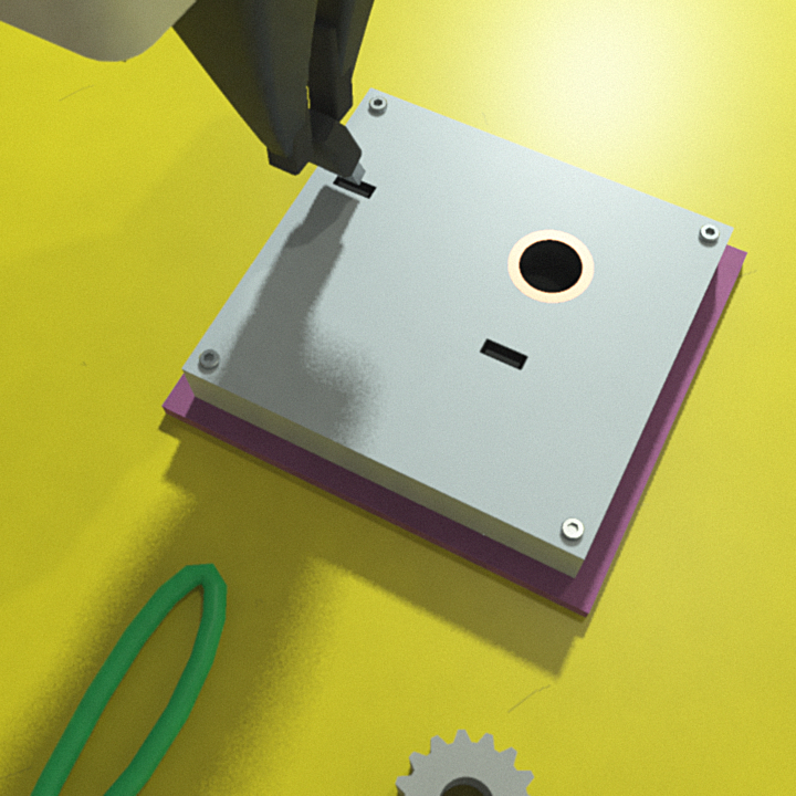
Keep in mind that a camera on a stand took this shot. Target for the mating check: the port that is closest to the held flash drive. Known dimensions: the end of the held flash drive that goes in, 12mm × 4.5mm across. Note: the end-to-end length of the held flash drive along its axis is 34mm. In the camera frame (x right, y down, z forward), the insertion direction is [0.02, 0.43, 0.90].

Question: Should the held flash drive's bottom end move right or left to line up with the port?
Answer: Right
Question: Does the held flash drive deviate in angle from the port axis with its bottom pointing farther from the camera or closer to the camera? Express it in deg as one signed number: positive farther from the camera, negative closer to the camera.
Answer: 16
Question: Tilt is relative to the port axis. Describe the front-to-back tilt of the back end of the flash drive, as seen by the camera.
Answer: Leaning toward the camera
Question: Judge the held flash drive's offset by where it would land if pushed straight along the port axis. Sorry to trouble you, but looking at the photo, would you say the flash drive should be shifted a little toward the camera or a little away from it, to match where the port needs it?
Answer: toward
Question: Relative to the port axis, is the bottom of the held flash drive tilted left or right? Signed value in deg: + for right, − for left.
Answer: 12
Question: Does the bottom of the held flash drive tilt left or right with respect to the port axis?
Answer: Right
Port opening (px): (354, 185)
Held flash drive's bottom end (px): (344, 170)
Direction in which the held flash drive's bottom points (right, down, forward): [0.21, 0.13, 0.97]
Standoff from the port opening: 5.0 mm
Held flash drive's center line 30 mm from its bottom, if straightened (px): (336, 97)
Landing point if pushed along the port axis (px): (345, 181)
